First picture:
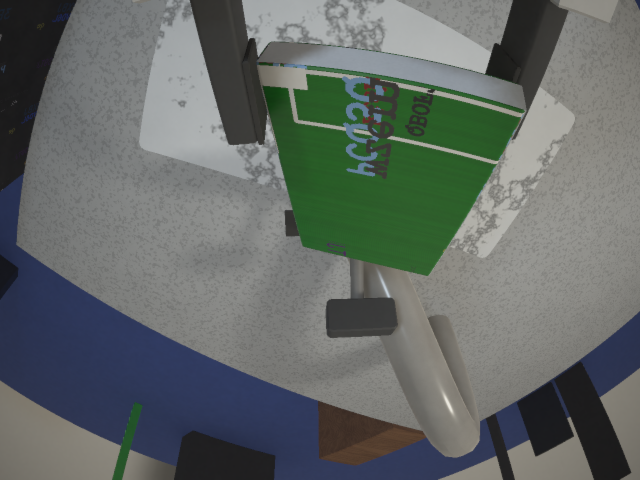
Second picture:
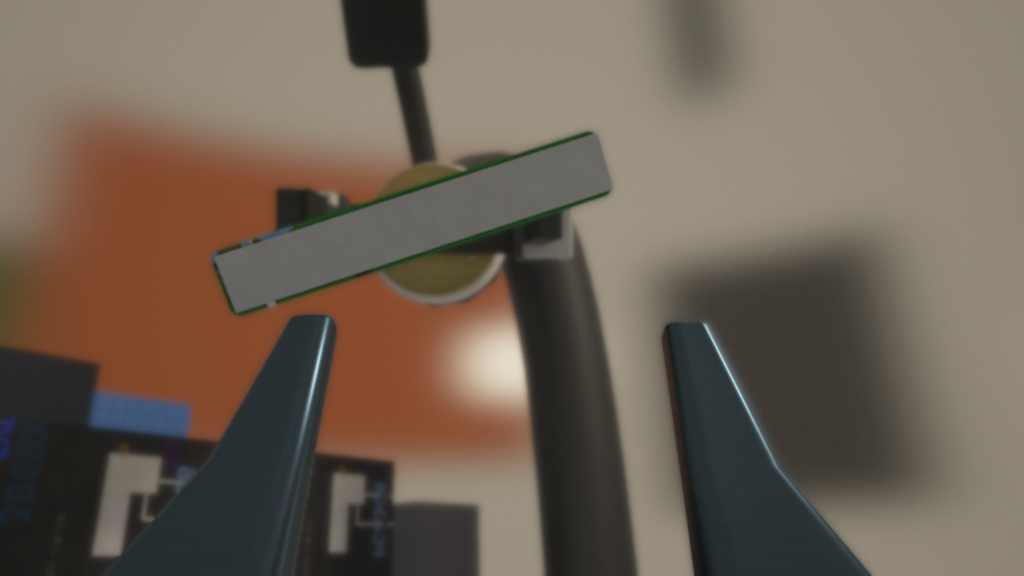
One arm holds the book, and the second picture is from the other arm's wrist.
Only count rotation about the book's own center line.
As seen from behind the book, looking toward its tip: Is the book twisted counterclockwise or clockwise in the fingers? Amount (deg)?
Clockwise, 19.0°
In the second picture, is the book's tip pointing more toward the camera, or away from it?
Toward
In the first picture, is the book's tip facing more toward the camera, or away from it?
Away
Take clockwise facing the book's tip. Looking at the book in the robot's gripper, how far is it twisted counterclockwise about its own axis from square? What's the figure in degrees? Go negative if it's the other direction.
19.0
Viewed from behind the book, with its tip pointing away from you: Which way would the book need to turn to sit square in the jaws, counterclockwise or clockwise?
Counterclockwise
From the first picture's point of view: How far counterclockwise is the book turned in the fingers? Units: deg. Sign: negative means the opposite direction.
-19.0
